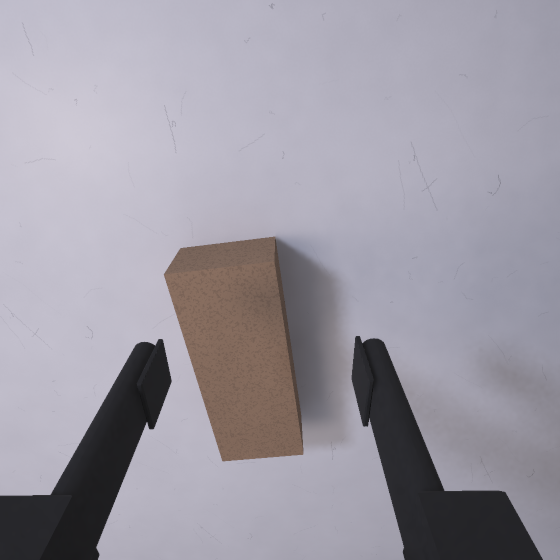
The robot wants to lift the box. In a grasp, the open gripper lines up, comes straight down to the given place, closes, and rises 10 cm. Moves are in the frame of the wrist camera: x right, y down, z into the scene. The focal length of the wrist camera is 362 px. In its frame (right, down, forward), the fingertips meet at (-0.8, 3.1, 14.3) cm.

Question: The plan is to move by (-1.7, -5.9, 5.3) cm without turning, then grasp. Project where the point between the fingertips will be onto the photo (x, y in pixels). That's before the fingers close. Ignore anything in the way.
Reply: (234, 229)

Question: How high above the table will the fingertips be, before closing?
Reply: 1.1 cm

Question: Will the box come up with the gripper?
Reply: No
